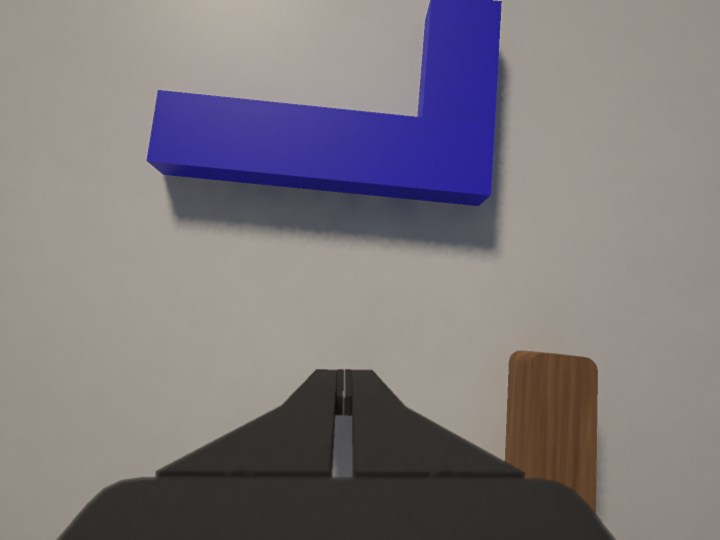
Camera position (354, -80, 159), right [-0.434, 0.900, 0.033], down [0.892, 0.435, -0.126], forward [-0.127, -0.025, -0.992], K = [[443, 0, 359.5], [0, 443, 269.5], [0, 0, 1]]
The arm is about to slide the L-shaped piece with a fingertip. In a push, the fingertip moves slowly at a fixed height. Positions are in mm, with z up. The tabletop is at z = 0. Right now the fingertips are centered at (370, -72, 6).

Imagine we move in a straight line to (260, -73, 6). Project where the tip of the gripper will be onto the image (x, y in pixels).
(473, 103)

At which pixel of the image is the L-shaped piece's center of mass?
(364, 126)

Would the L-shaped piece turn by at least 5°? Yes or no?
Yes

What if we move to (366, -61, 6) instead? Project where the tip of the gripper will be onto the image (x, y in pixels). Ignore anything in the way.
(379, 382)

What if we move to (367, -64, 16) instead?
(371, 386)

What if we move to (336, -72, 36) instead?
(396, 280)
